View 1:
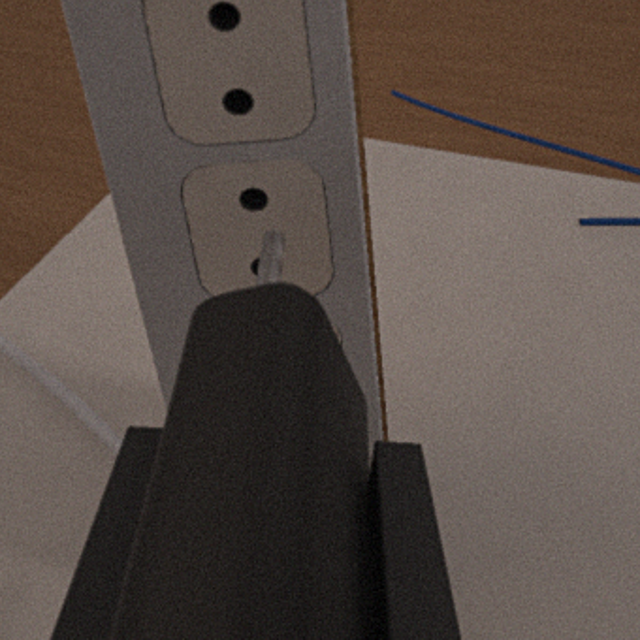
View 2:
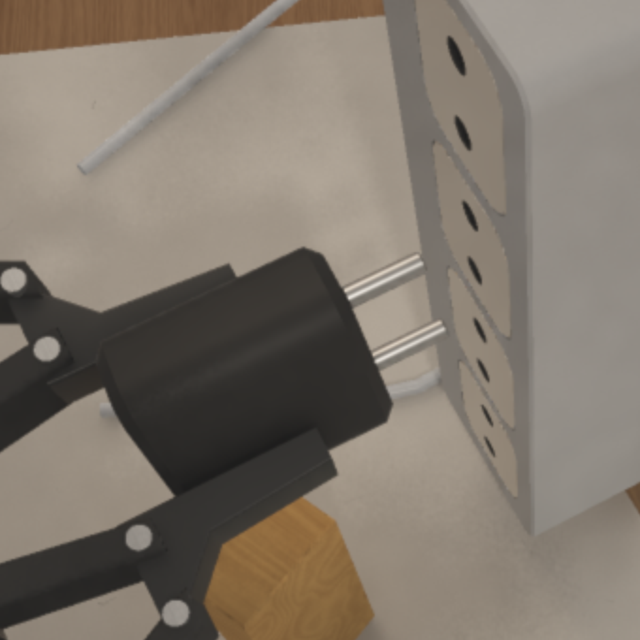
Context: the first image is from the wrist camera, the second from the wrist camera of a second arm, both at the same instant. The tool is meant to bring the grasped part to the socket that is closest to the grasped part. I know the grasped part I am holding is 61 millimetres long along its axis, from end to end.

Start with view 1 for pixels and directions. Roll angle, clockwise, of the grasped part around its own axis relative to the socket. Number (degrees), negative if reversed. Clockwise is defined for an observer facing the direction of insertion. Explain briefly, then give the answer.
Across its tip, its midline runs from [281, 272] to [300, 268]
Matched to the socket, that would run from [280, 270] to [301, 270]
So it's rolled about 13° counterclockwise
Answer: -13

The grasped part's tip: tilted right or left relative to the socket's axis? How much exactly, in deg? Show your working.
Tip at [290, 270]
30 mm back along its center line: [275, 443]
If it were straight, that would be at [279, 435]
The difference has a component of 2.9 px left
At about 6.61 px/mm, that's 2.9 / 6.61 = 0.4 mm
Its back end leans asin(0.4 / 30) = 1° that way, so its tip points right
Answer: 1° right

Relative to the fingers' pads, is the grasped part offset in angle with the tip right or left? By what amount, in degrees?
1° right

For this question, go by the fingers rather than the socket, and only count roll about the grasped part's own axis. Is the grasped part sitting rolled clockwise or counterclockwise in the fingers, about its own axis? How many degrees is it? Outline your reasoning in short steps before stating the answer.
Across its tip, its midline runs from [281, 272] to [300, 268]
Square in the fingers, that would run from [280, 269] to [301, 271]
So it's rolled about 23° counterclockwise
Answer: 23° counterclockwise

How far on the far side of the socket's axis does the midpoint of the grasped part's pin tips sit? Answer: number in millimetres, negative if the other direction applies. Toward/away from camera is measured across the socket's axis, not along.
-3.7

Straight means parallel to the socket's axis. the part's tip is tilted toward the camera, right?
yes

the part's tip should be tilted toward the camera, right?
no
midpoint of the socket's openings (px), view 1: [259, 234]
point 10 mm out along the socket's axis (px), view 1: [253, 271]
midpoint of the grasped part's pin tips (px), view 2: [434, 295]
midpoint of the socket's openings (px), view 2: [472, 244]
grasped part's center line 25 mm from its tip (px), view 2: [316, 352]
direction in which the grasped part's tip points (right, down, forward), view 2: [0.89, -0.45, 0.11]
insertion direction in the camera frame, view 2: [0.88, -0.45, 0.18]
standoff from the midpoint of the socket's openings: 12.2 mm
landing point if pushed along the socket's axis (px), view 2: [491, 268]
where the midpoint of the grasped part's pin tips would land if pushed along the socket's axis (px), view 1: [294, 224]
